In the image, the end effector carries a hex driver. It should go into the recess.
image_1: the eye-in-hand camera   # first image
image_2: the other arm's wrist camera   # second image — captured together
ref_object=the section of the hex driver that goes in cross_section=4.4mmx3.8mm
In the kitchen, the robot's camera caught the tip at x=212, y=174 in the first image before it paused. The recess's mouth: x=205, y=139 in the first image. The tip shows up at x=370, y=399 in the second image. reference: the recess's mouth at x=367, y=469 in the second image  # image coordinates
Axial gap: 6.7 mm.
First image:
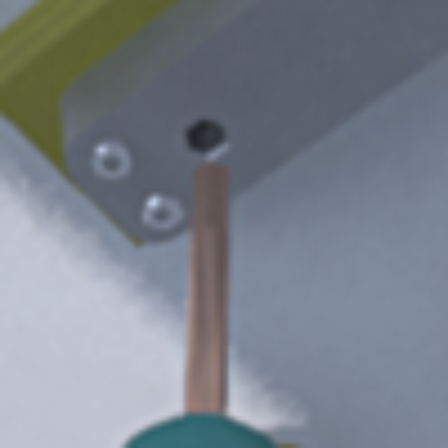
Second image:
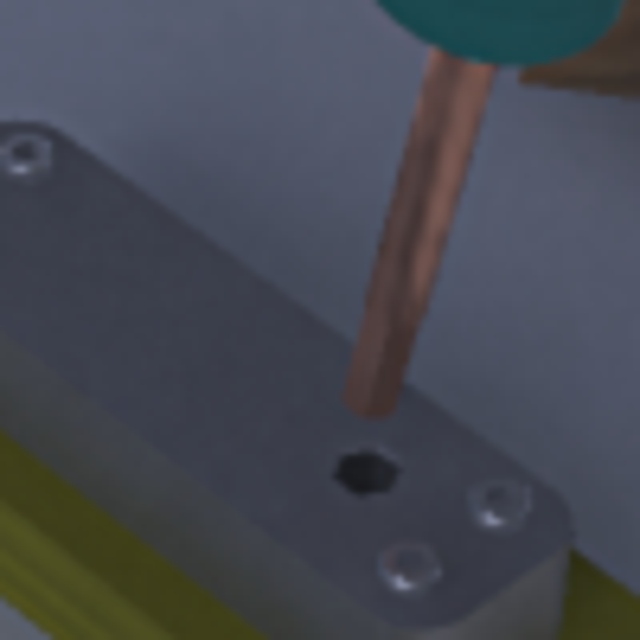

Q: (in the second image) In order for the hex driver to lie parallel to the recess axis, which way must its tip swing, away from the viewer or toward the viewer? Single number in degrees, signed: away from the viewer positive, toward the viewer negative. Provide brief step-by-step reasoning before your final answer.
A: Tip at x=370, y=399
30 mm back along its center line: x=455, y=89
If it were straight, that would be at x=388, y=49
The difference has a component of 30.9 px toward the viewer
At about 10.3 px/mm, that's 30.9 / 10.3 = 3.0 mm
Its rear end leans asin(3.0 / 30) = 6° that way, so its tip points away from the viewer
Final answer: -6

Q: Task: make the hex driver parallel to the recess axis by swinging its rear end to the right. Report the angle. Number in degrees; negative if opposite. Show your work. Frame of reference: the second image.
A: Tip at x=370, y=399
30 mm back along its center line: x=455, y=89
If it were straight, that would be at x=388, y=49
The difference has a component of 69.1 px to the right
At about 15.82 px/mm, that's 69.1 / 15.82 = 4.4 mm
Its rear end leans asin(4.4 / 30) = 8° that way, so its tip points to the left
Final answer: -8

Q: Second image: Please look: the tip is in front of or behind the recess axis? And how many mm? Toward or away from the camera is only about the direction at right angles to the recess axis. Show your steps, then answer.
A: The second image: tip at x=370, y=399, recess at x=367, y=469
The first image: tip at x=212, y=174, recess at x=205, y=139
Let g be the gap along the axis, d the offset away from the second image's camera, and s the offset to the right in the second image
s ≈ 0.0 mm
In the second image it looks 4.8 mm out along the axis: 0.71 g + 0.7 d = 4.8
In the first image it looks 0.0 mm across the axis (right is positive): 0.95 d - 0.31 s = 0.0
Solving: g = 6.8 mm, d = 0.0 mm
Final answer: 0.0 mm
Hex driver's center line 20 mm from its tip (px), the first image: x=208, y=311
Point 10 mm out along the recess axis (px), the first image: x=215, y=193
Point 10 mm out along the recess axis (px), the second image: x=372, y=364
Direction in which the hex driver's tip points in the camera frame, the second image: [-0.17, 0.47, 0.87]
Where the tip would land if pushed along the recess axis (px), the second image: x=366, y=469
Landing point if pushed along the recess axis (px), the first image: x=206, y=139
